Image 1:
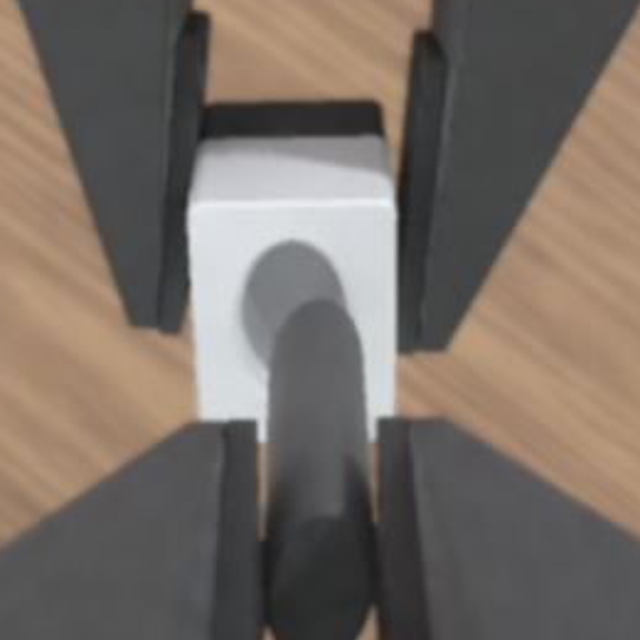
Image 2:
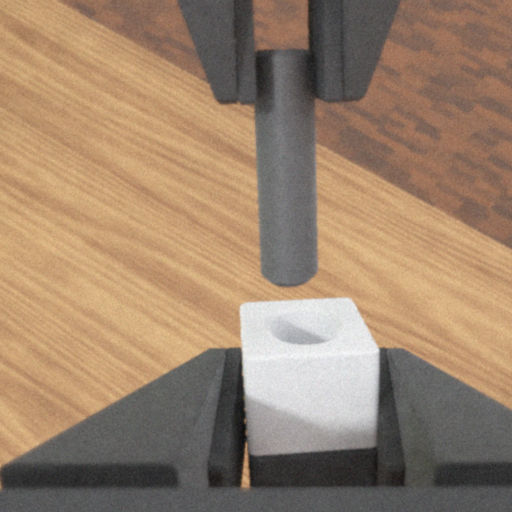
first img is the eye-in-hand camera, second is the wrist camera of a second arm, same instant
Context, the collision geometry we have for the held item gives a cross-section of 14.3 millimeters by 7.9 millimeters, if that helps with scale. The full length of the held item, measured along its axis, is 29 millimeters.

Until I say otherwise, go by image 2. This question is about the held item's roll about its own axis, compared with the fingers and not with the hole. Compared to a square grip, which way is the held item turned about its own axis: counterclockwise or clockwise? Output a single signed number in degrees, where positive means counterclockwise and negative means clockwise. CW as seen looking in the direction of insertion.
-5.6
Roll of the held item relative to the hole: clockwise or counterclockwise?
clockwise
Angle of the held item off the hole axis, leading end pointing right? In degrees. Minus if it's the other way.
0.0
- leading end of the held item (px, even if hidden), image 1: [315, 370]
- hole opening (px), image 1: [294, 327]
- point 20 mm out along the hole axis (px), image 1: [293, 456]
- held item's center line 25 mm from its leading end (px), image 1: [318, 553]
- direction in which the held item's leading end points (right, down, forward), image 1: [0.00, -0.48, 0.88]
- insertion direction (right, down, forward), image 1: [0.00, -0.48, 0.88]
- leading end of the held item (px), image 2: [289, 274]
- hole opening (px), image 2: [303, 324]
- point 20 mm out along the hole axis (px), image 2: [300, 181]
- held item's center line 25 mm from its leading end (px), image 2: [284, 86]
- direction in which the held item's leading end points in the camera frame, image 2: [0.02, 0.95, 0.30]
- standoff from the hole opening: 7 mm
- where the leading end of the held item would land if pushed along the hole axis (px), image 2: [291, 324]
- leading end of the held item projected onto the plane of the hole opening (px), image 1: [314, 327]
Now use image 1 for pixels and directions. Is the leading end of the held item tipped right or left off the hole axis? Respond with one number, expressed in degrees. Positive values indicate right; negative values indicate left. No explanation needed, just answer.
0.0
